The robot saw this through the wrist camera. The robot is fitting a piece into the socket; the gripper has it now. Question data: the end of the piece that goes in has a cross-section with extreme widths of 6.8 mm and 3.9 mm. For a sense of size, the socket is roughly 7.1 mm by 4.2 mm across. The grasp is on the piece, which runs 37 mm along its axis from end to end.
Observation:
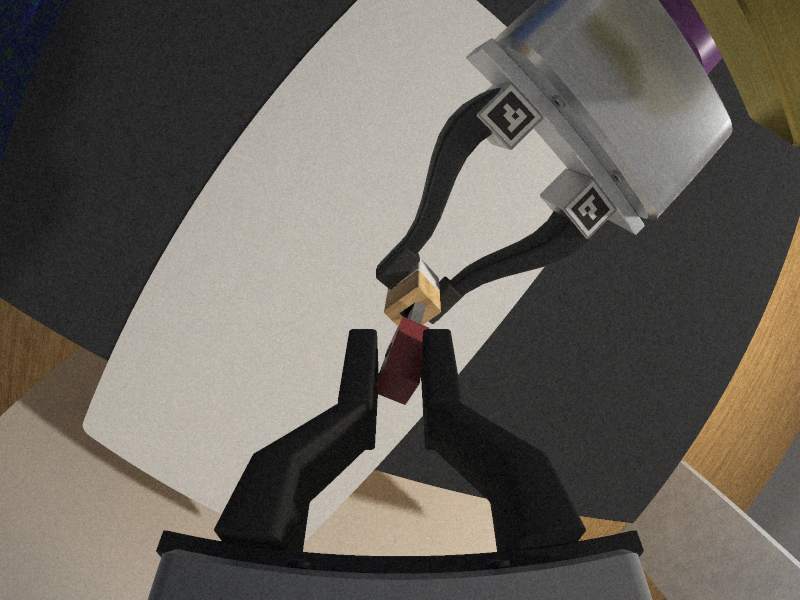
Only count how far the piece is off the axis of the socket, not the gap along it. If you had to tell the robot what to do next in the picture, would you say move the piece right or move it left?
I'd say move it left.

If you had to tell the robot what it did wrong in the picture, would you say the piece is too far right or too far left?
I'd say it's too far right.

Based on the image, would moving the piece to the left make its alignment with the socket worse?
No

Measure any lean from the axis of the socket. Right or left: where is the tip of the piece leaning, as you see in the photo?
right

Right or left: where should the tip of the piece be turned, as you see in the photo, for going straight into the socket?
left

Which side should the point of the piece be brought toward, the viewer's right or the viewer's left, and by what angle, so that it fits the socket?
The viewer's left, 9°

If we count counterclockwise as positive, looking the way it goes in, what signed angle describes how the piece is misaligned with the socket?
28°

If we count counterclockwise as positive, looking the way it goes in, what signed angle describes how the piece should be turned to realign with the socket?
-28°

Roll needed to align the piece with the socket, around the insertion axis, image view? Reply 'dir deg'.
cw 28

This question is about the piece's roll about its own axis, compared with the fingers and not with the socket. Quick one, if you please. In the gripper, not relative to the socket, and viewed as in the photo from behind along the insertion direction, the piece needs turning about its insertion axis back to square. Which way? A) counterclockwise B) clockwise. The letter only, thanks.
A

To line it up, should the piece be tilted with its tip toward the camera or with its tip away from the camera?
Tilt it 7° with its tip away from the camera.

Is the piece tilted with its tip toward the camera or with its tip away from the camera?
It's tilted 7° with its tip toward the camera.

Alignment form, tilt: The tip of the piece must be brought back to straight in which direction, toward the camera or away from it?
The tip must be brought back 7° away from the camera.

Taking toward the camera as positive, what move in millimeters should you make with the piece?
-1.5 mm

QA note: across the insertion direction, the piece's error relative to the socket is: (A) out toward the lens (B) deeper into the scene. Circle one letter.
A

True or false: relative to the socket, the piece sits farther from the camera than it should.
False
